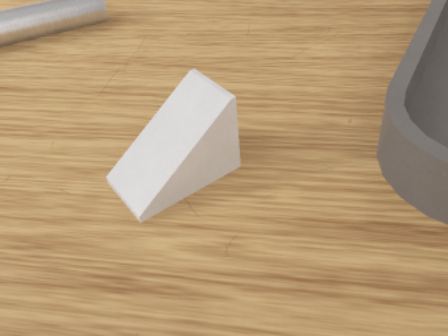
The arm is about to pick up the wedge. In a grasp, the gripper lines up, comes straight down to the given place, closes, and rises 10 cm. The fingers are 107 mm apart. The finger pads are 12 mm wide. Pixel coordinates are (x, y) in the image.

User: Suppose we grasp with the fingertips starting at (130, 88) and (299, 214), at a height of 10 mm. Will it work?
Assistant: Yes
